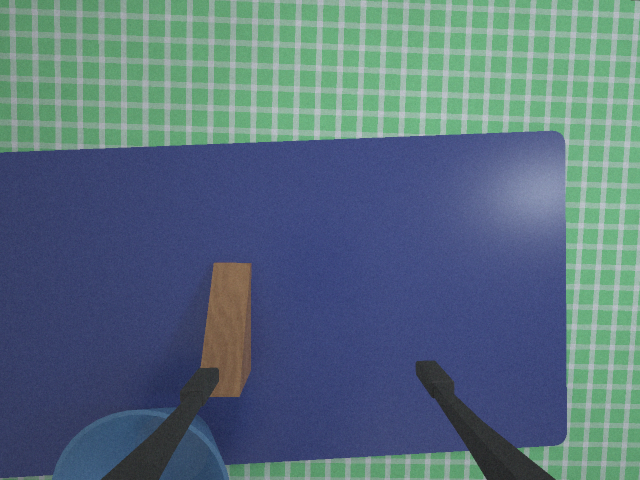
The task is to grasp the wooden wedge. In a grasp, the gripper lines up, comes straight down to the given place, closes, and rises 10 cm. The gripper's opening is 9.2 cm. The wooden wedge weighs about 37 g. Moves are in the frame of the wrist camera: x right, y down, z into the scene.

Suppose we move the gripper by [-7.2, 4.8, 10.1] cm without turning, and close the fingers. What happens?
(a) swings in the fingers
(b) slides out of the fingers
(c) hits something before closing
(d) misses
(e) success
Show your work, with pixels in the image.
Open fingertips: [173, 376] and [287, 372]
Their height above the table: 1.6 cm
Way in: clear.
The fingers overlap it by 2.3 cm from their tips.
Width at the pads: 3.0 cm
Once gripped, the pads press on it head-on.
Weight: about 37 g
Center of mass: [228, 338], 2.9 cm horizontally from the middle of where it's gripped
The pads can hold that.
Answer: e
